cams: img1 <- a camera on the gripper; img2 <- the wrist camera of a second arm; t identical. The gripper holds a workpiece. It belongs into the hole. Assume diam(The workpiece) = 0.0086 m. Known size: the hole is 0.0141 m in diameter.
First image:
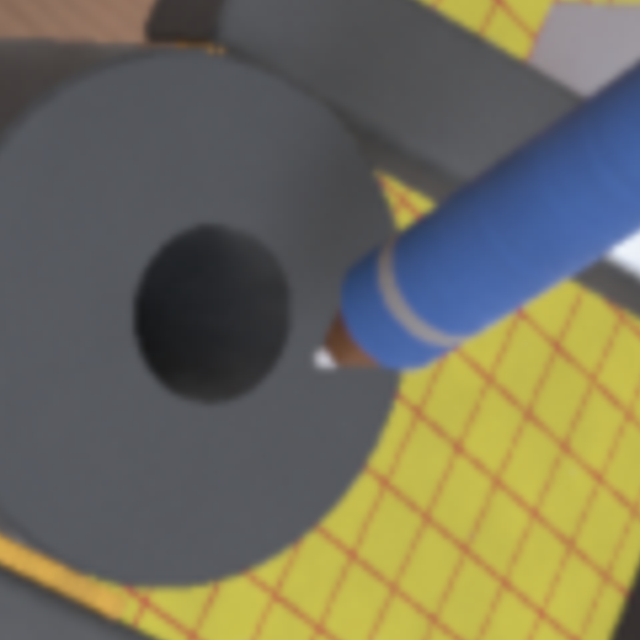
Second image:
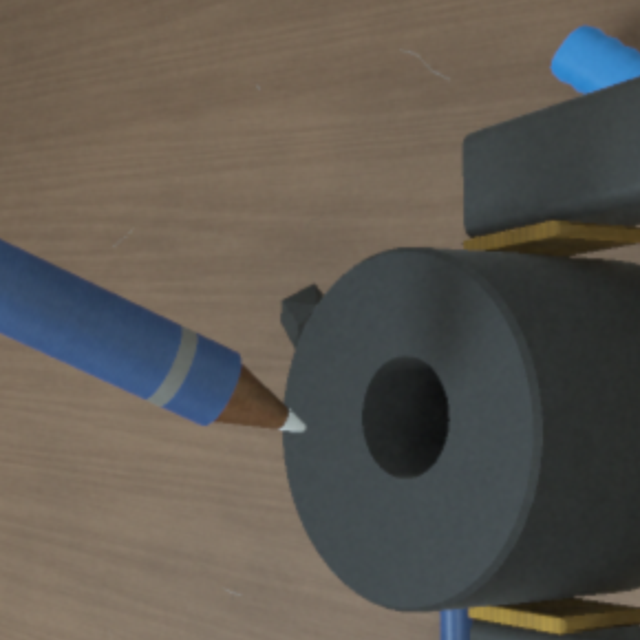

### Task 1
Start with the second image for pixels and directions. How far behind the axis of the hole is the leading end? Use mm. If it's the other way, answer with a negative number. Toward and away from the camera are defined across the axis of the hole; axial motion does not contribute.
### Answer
-1
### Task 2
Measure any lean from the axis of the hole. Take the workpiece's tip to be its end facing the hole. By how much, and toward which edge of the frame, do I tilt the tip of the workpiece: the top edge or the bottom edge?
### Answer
24° toward the top edge
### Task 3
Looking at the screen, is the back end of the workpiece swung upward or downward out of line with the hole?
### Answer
upward
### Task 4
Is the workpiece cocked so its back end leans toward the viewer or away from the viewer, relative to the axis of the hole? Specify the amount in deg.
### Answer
away, 11°
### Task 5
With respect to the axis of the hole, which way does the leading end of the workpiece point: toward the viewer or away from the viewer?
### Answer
toward
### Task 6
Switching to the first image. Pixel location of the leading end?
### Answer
(321, 360)
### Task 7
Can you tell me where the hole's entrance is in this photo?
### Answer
(213, 313)
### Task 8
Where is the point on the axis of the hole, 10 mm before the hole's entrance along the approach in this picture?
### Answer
(276, 329)
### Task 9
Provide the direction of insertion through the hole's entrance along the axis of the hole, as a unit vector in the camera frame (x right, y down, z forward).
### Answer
[-0.35, 0.06, 0.93]
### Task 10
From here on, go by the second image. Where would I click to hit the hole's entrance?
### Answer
(403, 417)
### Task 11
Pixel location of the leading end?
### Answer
(303, 428)
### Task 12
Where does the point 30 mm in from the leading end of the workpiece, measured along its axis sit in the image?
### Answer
(54, 311)
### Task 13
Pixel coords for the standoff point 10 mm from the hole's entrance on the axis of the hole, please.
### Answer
(332, 418)
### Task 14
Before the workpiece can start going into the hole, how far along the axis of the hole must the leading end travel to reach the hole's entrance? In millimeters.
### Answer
15 mm
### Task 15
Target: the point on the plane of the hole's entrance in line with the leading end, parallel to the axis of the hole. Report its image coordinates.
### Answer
(413, 426)
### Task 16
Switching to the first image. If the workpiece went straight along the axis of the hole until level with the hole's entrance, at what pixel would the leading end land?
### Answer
(222, 333)
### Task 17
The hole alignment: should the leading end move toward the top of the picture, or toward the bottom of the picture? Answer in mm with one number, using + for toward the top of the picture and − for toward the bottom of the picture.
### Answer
1
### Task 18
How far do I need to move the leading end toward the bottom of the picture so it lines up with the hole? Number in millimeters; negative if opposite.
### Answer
-1
